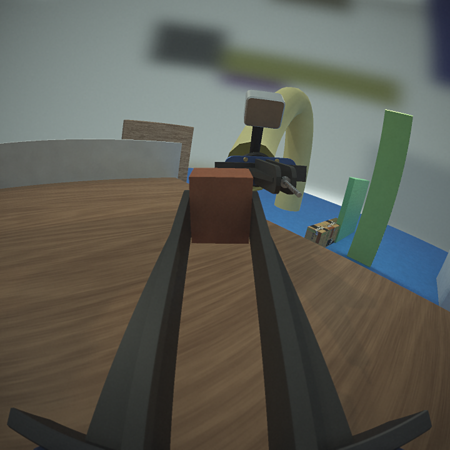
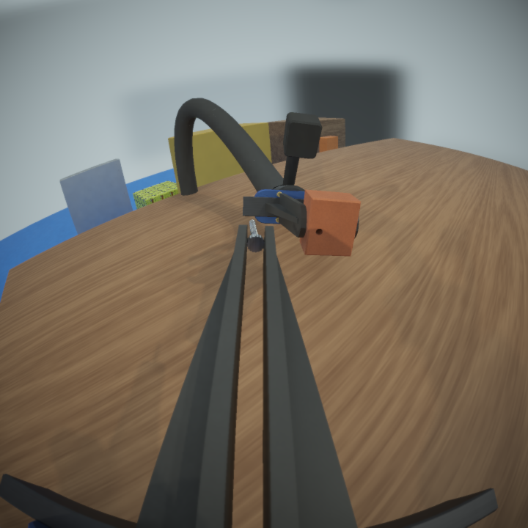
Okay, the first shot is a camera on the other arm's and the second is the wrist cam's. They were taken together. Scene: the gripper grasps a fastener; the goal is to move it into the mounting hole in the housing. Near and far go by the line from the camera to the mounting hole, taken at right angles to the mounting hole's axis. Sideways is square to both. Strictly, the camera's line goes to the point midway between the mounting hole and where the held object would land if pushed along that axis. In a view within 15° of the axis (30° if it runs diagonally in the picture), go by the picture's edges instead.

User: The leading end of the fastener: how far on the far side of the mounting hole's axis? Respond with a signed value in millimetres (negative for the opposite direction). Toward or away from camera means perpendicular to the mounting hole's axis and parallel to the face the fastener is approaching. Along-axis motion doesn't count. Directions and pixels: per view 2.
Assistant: -16.4
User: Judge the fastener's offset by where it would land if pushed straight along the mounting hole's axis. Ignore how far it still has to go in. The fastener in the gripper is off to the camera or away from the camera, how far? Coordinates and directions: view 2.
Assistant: To the camera, 16.4 mm.
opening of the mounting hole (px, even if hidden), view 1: [234, 201]
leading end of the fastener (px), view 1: [299, 195]
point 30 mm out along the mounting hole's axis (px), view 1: [232, 185]
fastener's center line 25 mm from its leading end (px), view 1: [285, 182]
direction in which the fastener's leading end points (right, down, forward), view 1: [0.07, 0.42, -0.91]
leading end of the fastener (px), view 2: [252, 222]
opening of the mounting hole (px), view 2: [319, 231]
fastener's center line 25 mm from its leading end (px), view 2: [255, 243]
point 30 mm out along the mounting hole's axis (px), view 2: [335, 259]
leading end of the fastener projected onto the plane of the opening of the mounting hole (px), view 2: [252, 221]
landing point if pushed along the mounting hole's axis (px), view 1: [300, 195]
